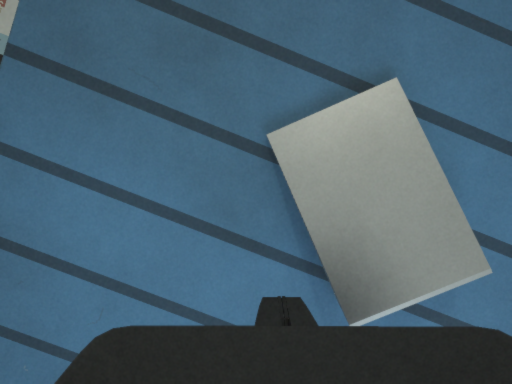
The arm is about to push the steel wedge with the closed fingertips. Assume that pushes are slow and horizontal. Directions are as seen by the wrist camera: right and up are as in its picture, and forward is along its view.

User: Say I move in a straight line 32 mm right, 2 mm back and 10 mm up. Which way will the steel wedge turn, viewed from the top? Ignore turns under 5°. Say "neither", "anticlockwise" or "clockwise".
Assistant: anticlockwise

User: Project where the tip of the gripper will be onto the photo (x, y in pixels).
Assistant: (358, 281)

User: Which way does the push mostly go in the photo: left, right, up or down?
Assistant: right

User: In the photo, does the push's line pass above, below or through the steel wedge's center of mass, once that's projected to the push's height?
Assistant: Below it
